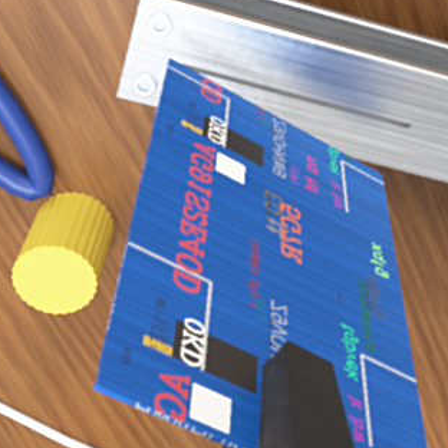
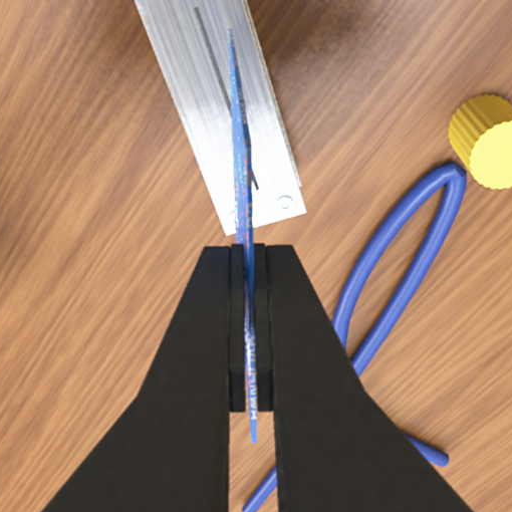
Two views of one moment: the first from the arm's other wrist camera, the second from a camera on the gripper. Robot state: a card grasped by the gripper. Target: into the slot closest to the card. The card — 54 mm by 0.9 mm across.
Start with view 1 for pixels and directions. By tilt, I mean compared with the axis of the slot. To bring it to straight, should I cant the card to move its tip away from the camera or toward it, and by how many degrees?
Tip away from the camera, 3°

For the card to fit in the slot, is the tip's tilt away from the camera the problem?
No

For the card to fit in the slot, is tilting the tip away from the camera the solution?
Yes

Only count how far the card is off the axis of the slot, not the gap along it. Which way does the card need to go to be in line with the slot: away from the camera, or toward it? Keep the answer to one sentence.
It needs to go away from the camera.

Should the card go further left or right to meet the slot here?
right

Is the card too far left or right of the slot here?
left

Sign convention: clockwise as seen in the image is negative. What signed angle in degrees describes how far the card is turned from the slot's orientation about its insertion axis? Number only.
-17

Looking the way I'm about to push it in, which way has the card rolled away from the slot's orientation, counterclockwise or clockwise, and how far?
Clockwise, 17°.

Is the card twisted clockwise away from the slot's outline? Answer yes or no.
Yes
